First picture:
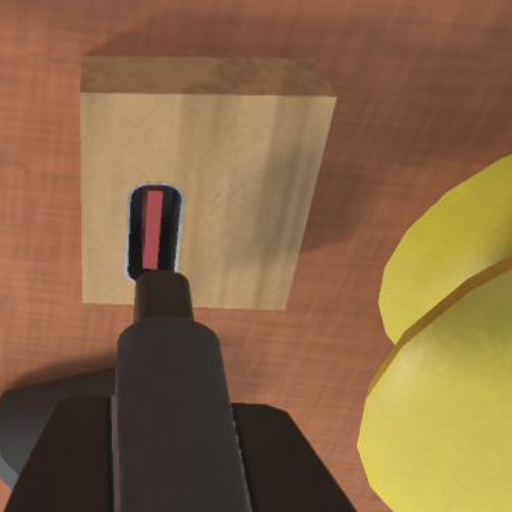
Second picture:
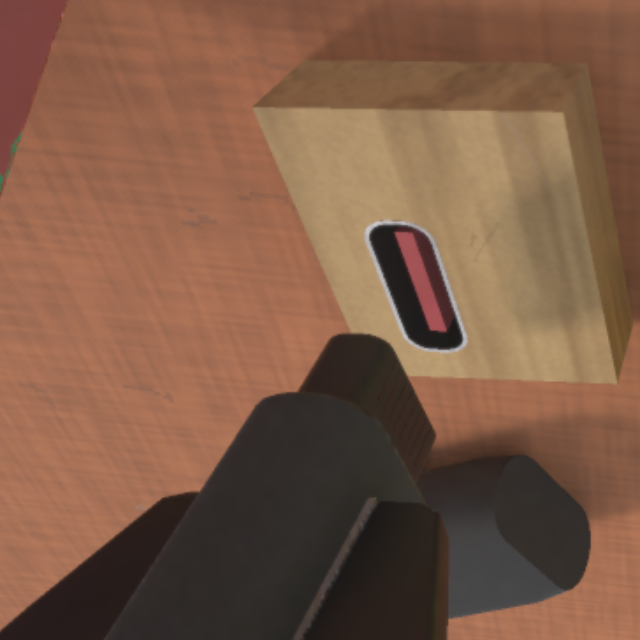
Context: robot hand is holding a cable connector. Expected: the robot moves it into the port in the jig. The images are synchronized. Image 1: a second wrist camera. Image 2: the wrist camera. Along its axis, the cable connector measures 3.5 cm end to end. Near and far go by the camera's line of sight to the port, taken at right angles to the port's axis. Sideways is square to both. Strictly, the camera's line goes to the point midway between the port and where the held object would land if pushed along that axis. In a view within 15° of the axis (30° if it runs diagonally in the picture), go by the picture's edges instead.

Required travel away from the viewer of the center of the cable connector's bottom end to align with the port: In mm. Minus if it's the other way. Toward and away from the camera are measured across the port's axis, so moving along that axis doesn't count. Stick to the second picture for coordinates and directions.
-3.2
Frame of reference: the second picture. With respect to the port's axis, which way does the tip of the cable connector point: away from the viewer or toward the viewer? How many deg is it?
Toward, 3°
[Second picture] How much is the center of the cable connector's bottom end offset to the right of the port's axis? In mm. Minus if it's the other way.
2.1
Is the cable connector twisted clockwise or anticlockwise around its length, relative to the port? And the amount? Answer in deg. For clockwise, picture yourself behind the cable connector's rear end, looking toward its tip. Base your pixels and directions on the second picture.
0°
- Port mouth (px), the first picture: (153, 236)
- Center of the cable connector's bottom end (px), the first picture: (158, 315)
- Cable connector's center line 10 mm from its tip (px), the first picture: (166, 404)
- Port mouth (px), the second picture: (418, 290)
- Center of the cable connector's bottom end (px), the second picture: (386, 390)
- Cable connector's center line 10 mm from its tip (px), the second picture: (328, 503)
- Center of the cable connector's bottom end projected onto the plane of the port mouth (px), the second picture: (427, 313)
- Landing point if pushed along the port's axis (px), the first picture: (152, 255)
